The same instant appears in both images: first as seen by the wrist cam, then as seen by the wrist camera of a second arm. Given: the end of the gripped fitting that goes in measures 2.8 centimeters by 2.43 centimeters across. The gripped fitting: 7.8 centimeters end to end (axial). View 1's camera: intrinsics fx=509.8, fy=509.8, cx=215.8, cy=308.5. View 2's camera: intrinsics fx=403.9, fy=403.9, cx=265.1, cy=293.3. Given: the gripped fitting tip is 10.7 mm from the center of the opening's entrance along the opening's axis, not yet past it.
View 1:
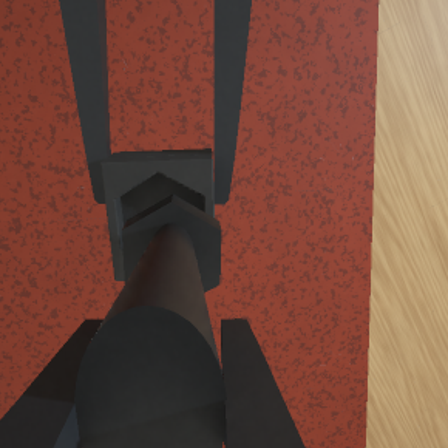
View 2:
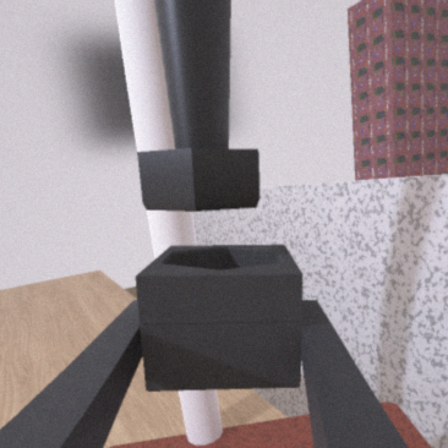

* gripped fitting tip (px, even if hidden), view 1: x=174, y=245
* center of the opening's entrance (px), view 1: x=161, y=223
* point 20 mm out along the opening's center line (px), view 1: x=155, y=243
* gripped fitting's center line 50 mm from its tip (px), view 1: x=163, y=323
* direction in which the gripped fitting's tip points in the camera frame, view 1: [-0.04, -0.40, 0.92]
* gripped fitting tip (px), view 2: x=206, y=206
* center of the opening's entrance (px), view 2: x=224, y=256
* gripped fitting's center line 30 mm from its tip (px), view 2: x=196, y=56
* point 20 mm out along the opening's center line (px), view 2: x=221, y=162
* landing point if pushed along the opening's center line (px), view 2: x=208, y=253
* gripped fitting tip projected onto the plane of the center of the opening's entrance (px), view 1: x=176, y=234
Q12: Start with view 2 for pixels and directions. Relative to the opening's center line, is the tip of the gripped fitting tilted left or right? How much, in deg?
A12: right, 1 degree
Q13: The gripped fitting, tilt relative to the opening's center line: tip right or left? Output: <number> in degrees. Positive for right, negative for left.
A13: 1
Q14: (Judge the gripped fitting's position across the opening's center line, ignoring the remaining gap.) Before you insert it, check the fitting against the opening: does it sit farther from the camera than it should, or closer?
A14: Farther
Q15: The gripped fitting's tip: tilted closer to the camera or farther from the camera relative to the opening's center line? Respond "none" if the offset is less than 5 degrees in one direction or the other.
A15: none
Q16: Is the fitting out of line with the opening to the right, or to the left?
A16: left
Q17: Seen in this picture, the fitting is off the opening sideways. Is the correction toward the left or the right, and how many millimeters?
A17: Toward the right, 4 mm
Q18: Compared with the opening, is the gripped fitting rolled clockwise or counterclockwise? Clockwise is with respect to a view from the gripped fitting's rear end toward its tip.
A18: clockwise
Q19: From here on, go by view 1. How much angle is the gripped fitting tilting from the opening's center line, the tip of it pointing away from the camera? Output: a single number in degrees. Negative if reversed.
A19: 1
